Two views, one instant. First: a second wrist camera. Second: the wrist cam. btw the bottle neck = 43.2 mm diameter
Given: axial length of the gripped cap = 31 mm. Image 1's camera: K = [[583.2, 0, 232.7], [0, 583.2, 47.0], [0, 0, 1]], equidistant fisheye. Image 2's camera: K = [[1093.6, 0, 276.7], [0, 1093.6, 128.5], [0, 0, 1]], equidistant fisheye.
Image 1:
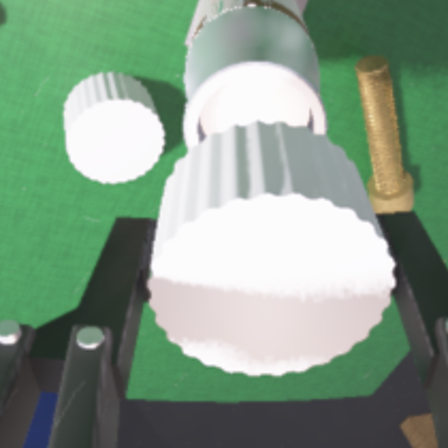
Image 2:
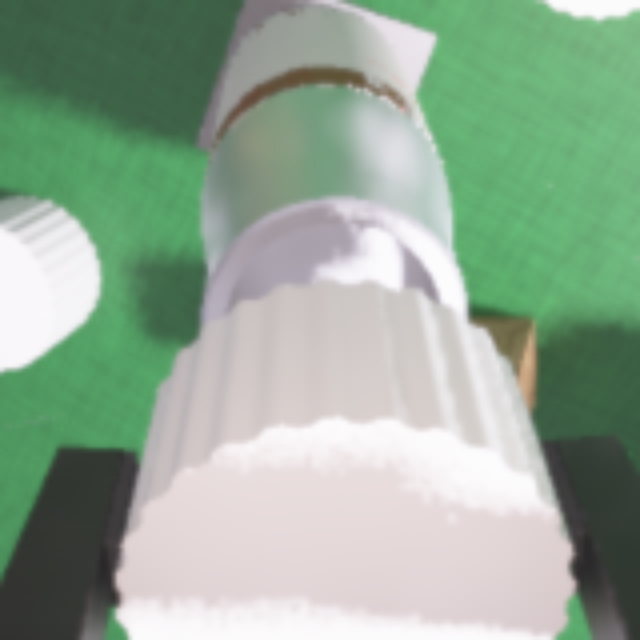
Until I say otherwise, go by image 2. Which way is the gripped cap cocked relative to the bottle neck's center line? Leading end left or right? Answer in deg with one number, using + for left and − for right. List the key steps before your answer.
Leading end at (339, 446)
30 mm back along its center line: (345, 601)
If it were straight, that would be at (350, 601)
The difference has a component of 5.0 px left
At about 9.45 px/mm, that's 5.0 / 9.45 = 0.5 mm
Its back end leans asin(0.5 / 30) = 1° that way, so its leading end points right
Answer: -1
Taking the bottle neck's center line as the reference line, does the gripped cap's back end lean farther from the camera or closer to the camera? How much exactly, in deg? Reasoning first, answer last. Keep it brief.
If it were straight, the gripped cap would be seen about 35° from end-on
It's seen about 34° from end-on
Its back end leans 35 - 34 = 1° closer to the camera, so its leading end points farther from the camera
Answer: Closer, 1 degree
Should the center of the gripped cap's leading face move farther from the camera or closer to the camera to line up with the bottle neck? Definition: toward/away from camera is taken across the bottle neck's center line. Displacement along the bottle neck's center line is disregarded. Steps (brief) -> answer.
Image 2: leading end at (339, 446), bottle neck at (335, 323)
Image 1: leading end at (264, 210), bottle neck at (255, 130)
Let g be the gap along the axis, d the offset away from image 2's camera, and s the offset to the right in image 2
s ≈ -0.8 mm
In image 2 it looks 15.9 mm out along the axis: 0.47 g + 0.88 d = 15.9
In image 1 it looks 19.4 mm out along the axis: 0.44 g - 0.9 d + 0.02 s = 19.4
Solving: g = 38.8 mm, d = -2.6 mm
Answer: Farther
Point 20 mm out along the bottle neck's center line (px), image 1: (257, 163)
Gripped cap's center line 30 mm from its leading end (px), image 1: (272, 293)
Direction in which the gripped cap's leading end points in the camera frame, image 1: [-0.01, -0.31, 0.95]
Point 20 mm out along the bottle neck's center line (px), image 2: (340, 388)
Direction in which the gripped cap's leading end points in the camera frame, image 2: [0.03, -0.30, 0.95]
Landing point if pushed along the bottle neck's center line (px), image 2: (329, 309)
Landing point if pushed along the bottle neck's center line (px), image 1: (259, 138)
